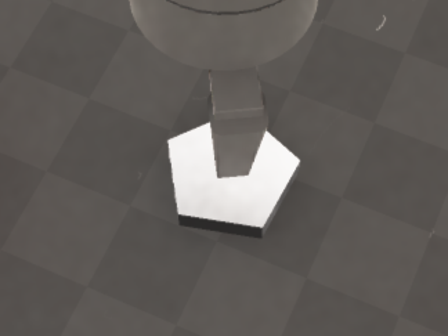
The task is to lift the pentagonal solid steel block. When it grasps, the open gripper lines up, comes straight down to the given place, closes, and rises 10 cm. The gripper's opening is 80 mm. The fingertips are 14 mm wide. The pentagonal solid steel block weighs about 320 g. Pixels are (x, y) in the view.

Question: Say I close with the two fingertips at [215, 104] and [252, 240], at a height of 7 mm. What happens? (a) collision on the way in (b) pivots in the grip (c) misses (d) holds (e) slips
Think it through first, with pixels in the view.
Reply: Way in: clear.
The fingers overlap it by 6 mm from their tips.
Width at the pads: 66 mm
Once gripped, the pads press on it about 5° from head-on.
Weight: about 320 g
Center of mass: [229, 175], 3 mm horizontally from the middle of where it's gripped
The pads can hold that.
Answer: d
